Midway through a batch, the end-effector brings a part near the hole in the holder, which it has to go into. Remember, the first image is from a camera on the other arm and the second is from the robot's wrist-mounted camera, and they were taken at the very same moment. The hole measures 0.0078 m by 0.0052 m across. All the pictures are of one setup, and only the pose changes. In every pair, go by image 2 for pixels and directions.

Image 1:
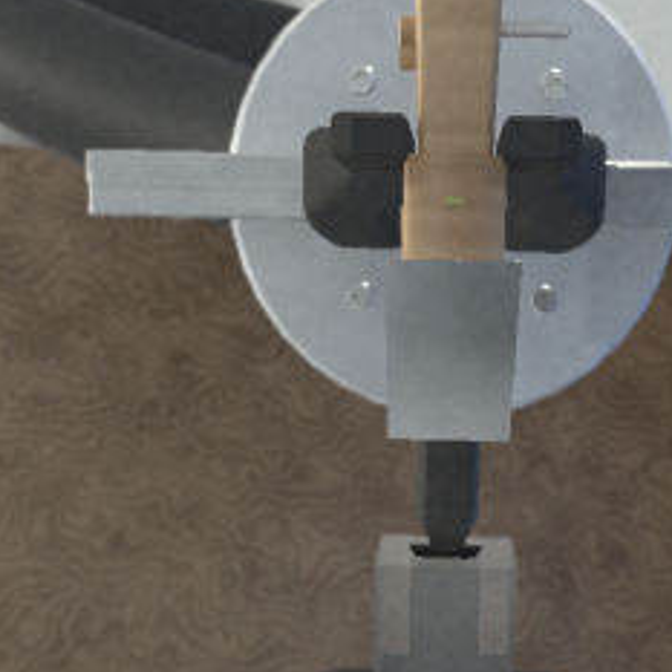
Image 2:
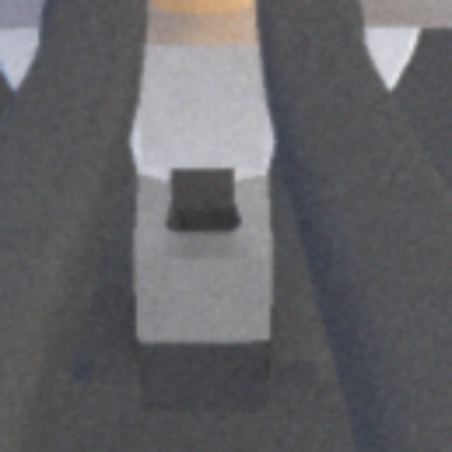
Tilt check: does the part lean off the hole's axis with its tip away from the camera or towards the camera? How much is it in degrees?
0.0 deg
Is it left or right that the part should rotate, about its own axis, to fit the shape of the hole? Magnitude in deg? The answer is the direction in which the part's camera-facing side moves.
0.0 deg
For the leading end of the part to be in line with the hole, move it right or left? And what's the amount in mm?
0 mm
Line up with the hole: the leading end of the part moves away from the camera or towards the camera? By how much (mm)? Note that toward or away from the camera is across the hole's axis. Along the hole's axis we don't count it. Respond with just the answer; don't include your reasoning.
0 mm
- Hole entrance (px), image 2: (203, 209)

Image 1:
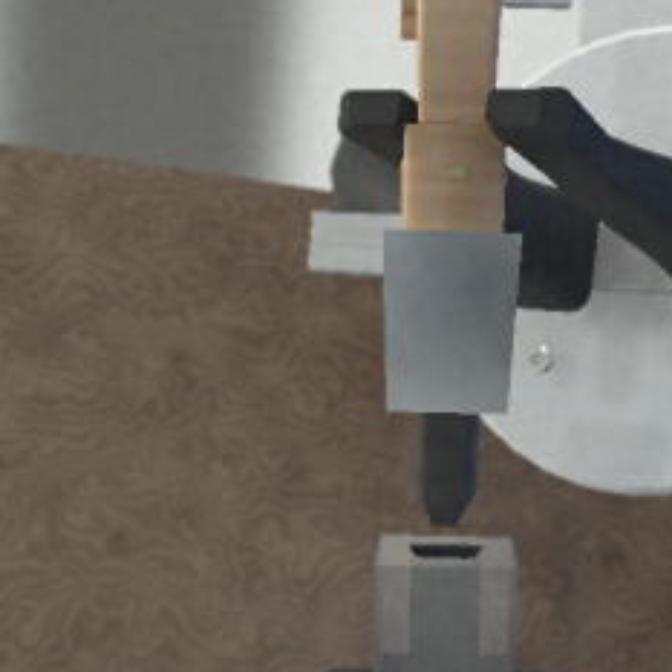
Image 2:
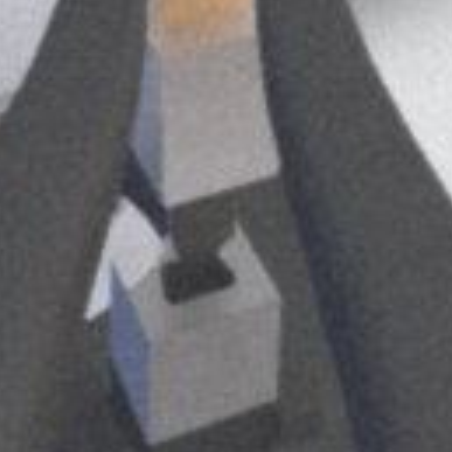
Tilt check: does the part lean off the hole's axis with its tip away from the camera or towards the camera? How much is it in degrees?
0.0 deg
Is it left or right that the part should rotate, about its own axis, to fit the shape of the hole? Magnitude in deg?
0.0 deg
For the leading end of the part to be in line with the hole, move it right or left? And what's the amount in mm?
0 mm
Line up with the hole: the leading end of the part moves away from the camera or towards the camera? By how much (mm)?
0 mm
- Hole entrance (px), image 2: (194, 275)

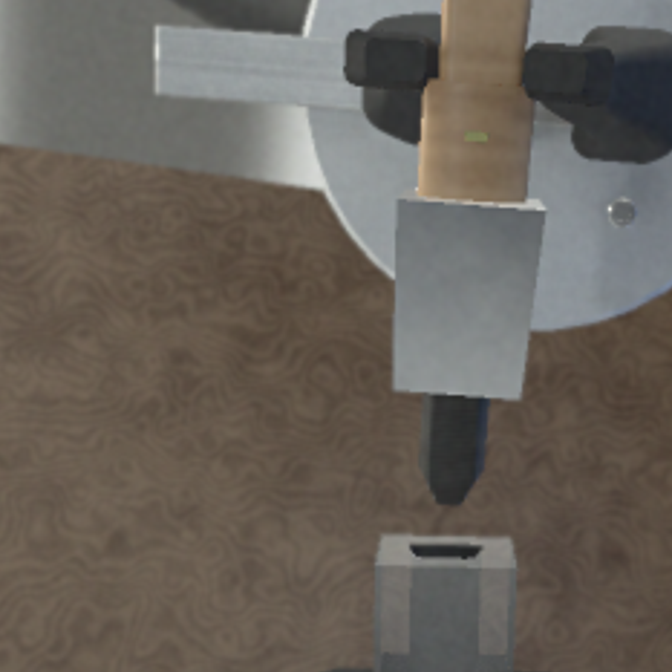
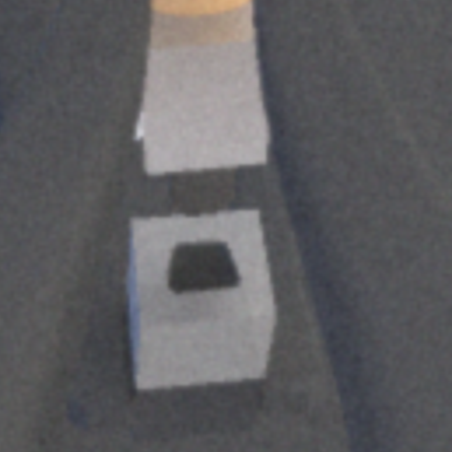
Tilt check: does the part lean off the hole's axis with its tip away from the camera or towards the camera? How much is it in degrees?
Towards, 6.7 deg
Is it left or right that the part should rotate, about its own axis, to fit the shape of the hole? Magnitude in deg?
Right, 0.9 deg
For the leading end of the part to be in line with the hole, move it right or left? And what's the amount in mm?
Right, 1 mm
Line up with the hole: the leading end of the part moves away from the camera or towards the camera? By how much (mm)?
Towards, 3 mm
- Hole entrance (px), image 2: (201, 265)

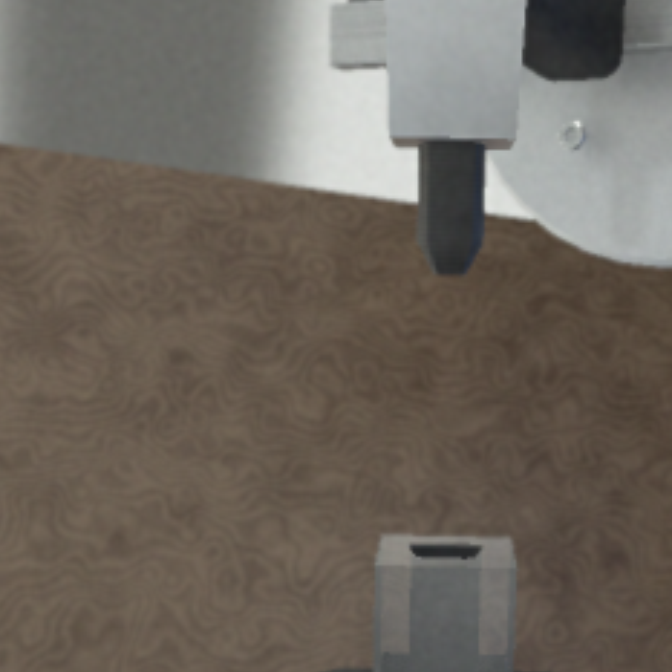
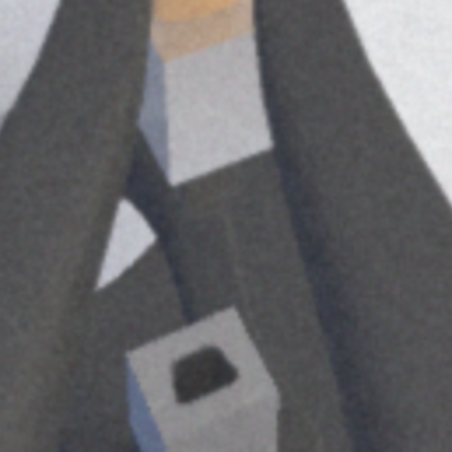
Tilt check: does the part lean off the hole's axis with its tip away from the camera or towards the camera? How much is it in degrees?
0.0 deg
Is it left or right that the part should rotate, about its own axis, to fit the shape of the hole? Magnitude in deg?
0.0 deg
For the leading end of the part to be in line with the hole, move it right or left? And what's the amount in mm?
0 mm
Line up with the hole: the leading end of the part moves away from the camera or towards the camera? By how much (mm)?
0 mm
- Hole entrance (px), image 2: (201, 372)

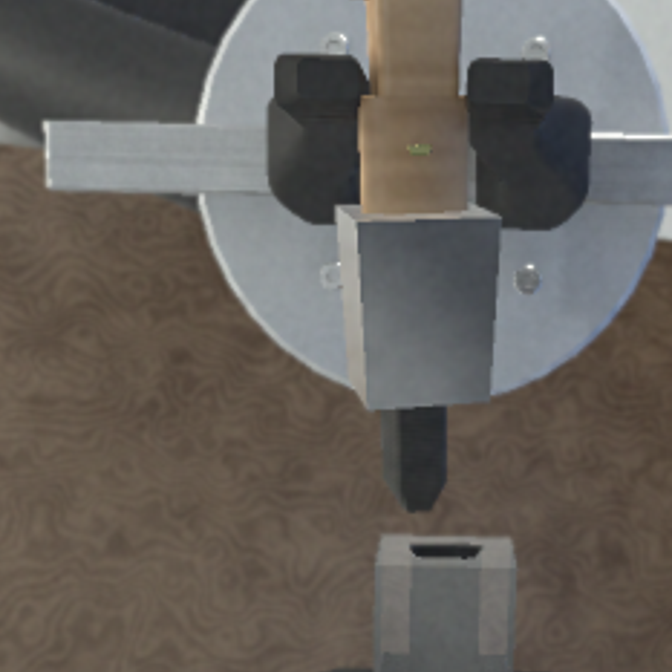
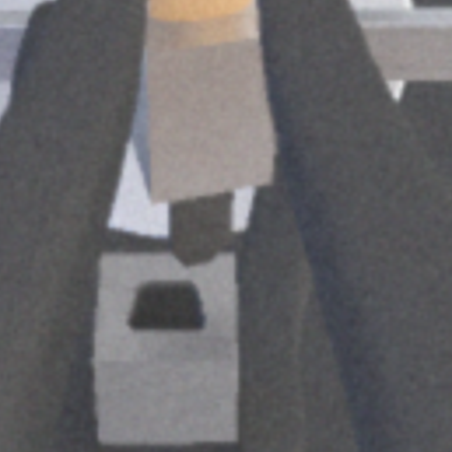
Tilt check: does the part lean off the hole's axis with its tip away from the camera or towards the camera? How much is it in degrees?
Towards, 9.6 deg
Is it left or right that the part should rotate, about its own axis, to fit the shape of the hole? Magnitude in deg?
Left, 14.8 deg
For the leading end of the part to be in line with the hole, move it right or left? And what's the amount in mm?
Left, 3 mm
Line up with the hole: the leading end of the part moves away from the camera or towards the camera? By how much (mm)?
Towards, 2 mm
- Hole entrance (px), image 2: (166, 305)

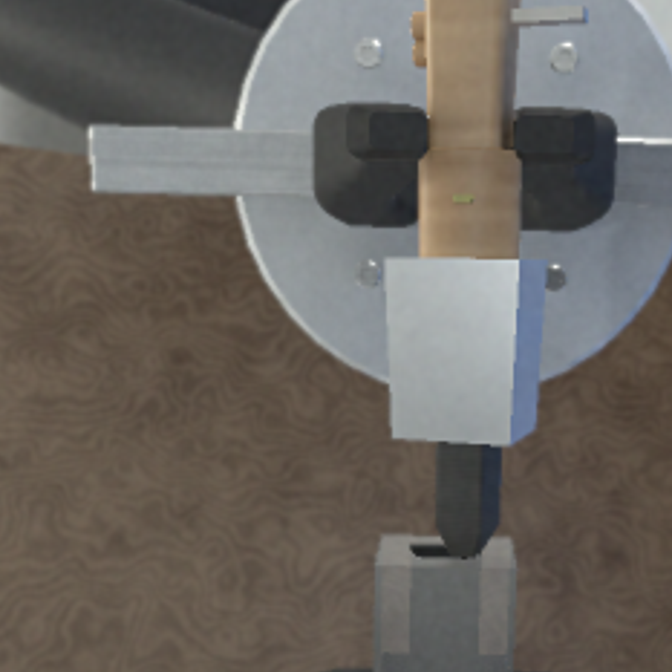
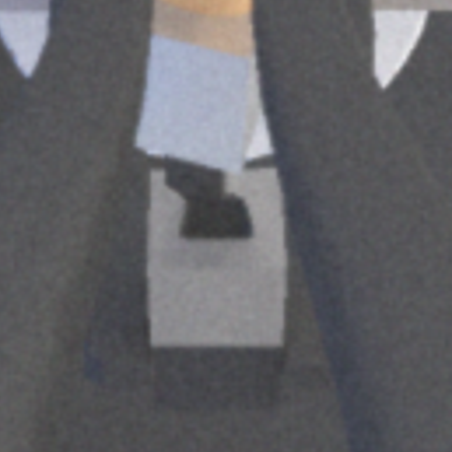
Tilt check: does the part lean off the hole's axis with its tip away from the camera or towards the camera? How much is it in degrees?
0.0 deg
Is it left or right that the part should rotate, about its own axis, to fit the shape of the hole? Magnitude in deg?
Right, 17.3 deg
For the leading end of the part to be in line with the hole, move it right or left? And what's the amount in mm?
Right, 2 mm
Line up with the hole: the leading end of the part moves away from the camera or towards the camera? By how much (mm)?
Towards, 2 mm
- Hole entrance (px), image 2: (216, 216)
